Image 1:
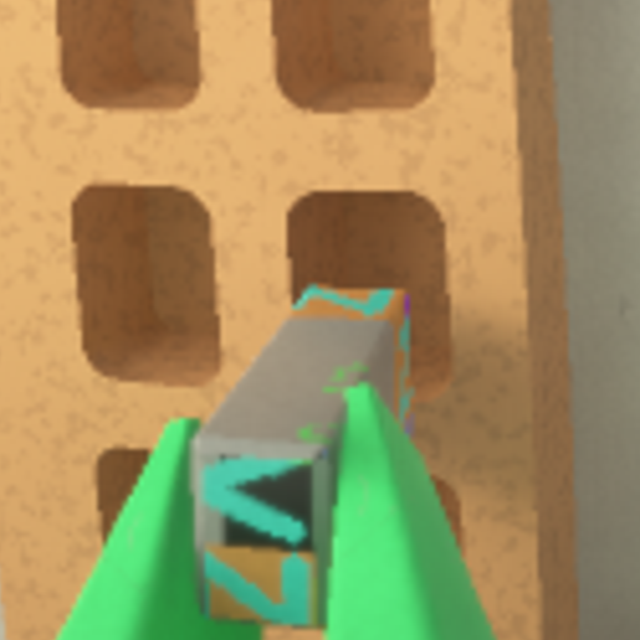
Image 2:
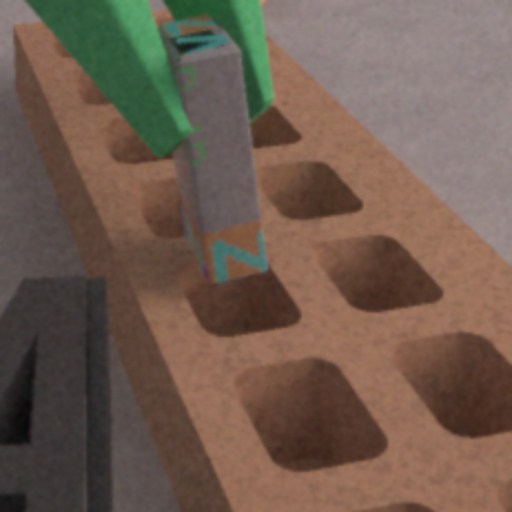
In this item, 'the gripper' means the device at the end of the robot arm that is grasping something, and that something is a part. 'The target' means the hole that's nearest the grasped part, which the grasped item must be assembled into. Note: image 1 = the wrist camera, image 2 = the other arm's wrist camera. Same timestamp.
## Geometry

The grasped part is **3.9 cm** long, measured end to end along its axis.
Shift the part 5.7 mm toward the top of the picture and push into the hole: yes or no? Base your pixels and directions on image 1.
No. Tilt the part's rear end 7° to the left, pivoting on its tip. Roll it 3° anticlockwise, as seen from its rear end. Then make that move, and slide it straight in.
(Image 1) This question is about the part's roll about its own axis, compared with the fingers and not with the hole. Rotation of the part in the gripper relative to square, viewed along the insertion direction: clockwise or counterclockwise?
Clockwise
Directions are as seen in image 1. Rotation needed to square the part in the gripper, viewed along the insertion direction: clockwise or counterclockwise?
Counterclockwise
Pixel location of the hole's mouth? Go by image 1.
(368, 298)
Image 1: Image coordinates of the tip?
(360, 361)
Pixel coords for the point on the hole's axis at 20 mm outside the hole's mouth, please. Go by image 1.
(296, 365)
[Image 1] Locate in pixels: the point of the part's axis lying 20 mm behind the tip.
(316, 441)
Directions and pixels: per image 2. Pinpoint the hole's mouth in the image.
(235, 293)
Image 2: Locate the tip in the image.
(226, 257)
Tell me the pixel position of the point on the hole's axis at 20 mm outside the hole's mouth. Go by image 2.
(236, 178)
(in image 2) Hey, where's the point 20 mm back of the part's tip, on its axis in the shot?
(210, 147)
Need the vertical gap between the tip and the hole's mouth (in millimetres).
3.1
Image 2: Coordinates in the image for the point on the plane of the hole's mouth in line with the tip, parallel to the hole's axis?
(225, 274)
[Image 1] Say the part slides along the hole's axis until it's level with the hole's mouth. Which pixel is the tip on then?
(370, 351)
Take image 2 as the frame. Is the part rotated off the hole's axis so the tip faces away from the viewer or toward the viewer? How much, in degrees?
2° away
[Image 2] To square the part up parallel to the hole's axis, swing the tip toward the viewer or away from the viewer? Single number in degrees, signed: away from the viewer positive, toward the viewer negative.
-2
